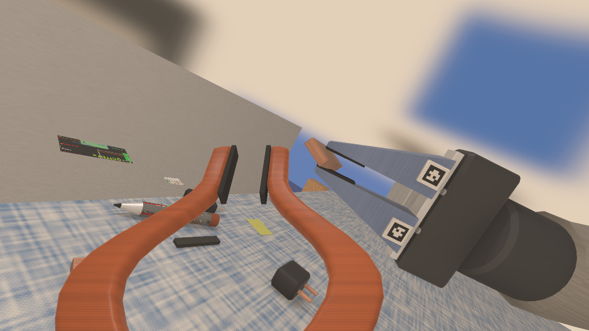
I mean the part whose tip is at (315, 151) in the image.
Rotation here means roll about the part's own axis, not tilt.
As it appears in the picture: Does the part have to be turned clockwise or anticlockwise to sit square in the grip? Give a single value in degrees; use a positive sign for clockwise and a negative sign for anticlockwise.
-26
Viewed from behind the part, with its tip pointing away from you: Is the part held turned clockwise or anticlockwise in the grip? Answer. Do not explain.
anticlockwise
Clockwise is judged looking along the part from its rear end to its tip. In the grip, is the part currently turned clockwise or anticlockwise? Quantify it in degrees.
26 degrees anticlockwise
